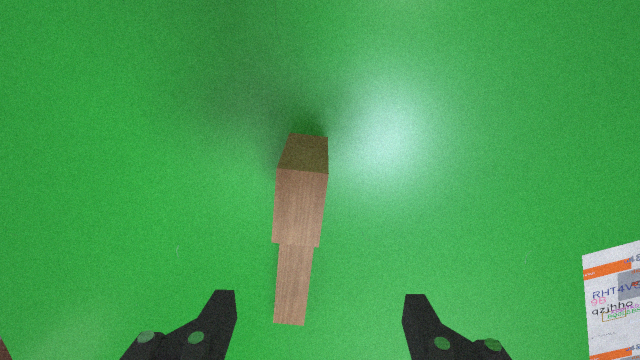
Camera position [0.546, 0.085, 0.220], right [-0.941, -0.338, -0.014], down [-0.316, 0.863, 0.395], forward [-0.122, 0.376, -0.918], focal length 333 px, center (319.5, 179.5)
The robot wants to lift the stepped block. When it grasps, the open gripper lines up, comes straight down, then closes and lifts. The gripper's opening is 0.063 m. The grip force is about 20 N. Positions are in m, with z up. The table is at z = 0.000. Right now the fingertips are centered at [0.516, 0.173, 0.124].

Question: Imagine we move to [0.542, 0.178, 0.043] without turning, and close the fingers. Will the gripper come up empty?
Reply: No

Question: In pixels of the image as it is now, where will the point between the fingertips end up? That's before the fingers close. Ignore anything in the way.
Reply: [277, 199]
